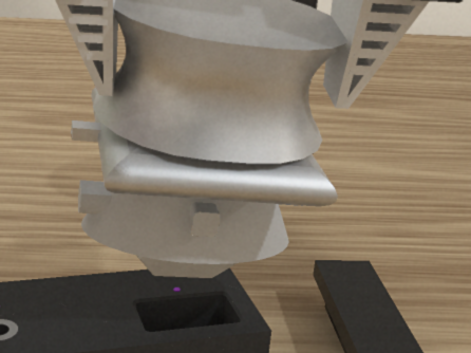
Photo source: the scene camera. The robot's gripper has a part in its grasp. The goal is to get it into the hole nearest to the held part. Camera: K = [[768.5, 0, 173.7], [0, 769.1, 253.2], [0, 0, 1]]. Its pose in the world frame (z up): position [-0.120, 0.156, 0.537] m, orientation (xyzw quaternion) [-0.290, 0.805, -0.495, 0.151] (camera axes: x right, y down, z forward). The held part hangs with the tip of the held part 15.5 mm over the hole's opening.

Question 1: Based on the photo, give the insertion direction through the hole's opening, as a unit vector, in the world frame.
[0.00, 0.00, -1.00]

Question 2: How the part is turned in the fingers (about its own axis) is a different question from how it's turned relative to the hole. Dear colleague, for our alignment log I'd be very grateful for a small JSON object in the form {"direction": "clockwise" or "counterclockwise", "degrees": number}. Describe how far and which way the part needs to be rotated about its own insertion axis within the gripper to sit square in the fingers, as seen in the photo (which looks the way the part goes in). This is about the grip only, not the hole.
{"direction": "clockwise", "degrees": 8}

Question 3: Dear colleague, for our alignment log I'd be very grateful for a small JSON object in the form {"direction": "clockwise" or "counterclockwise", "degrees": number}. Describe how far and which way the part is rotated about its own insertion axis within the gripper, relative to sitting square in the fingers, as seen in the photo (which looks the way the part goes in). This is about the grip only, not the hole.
{"direction": "counterclockwise", "degrees": 8}

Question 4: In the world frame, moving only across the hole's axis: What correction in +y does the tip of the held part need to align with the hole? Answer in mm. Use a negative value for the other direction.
-3.1

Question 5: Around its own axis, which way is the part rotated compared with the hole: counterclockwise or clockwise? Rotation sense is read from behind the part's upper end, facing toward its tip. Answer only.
Clockwise

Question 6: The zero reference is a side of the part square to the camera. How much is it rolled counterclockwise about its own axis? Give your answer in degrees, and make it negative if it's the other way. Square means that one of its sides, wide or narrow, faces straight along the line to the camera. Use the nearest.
14

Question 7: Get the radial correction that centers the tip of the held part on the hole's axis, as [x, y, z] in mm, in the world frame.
[-1.0, -3.1, 0.0]

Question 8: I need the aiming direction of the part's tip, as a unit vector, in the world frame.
[0.13, 0.01, -0.99]

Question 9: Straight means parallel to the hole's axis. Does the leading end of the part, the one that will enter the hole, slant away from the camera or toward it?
away

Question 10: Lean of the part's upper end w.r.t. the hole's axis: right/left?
Right

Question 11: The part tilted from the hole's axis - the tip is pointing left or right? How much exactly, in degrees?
Left, 6 degrees

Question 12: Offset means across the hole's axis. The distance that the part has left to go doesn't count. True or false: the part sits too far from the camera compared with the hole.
False

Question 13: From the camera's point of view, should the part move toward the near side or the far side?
Toward the far side.
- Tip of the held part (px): (180, 266)
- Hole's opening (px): (187, 310)
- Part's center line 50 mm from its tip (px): (211, 99)
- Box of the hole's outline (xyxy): [133, 291, 242, 330]
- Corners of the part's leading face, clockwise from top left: (148, 255), (207, 258), (213, 278), (152, 275)
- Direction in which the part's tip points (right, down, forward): [-0.15, 0.84, 0.53]
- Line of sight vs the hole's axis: 58 degrees
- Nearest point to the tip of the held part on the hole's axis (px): (190, 264)
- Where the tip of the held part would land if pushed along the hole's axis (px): (178, 313)
